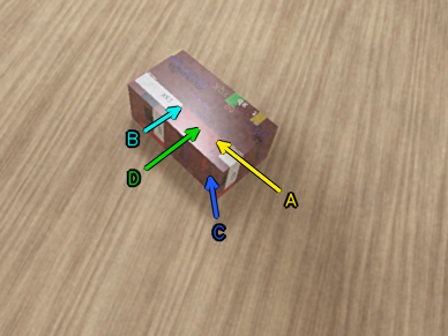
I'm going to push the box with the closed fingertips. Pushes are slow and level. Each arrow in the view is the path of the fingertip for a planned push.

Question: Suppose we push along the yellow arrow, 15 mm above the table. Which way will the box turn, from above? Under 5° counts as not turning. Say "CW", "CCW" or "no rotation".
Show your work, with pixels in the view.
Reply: The push goes from (279, 190) to (219, 142).
In the view, it goes mostly left.
The center of mass is at (198, 121). Projected to the push's height, it's at (198, 126).
The push's line passes through the center of mass.
Pushing left, through the center of mass, slides it with almost no turn.
Answer: no rotation
